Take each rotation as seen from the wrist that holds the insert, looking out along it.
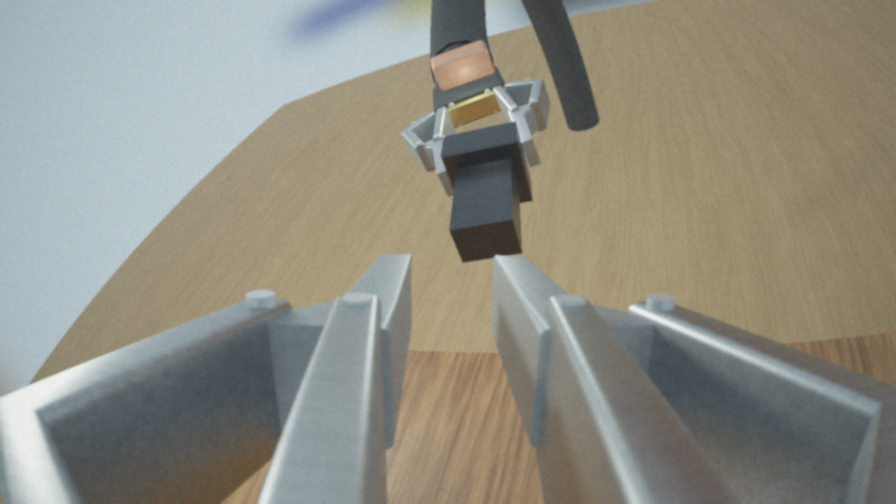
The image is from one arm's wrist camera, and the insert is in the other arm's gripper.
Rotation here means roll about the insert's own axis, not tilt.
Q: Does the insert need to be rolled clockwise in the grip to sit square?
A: Yes
